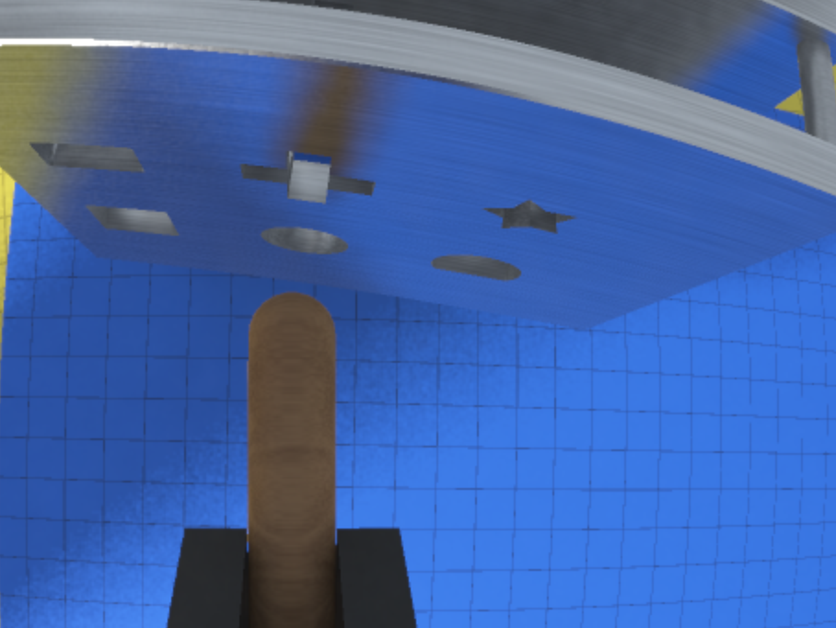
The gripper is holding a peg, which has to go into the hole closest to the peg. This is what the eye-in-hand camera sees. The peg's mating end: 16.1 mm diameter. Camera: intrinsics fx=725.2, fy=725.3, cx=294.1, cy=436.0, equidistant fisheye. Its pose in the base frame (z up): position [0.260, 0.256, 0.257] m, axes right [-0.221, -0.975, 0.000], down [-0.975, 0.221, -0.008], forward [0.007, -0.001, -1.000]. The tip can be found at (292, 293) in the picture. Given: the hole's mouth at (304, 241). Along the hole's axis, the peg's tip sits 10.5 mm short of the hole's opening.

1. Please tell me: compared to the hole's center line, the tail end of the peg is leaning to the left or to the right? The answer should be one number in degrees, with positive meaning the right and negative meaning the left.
8
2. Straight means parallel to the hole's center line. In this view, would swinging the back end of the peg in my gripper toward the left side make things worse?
No
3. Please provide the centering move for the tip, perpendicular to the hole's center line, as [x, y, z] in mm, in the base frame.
[-0.3, -0.8, -0.3]
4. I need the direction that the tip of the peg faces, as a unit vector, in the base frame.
[0.98, -0.22, -0.01]
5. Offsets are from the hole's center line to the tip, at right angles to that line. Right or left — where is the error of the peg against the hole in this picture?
Left
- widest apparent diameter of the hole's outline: 88 px
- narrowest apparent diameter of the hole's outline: 24 px
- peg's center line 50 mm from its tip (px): (292, 565)
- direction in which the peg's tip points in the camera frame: [0.00, -1.00, 0.01]
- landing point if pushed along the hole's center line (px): (300, 240)
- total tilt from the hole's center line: 8 deg
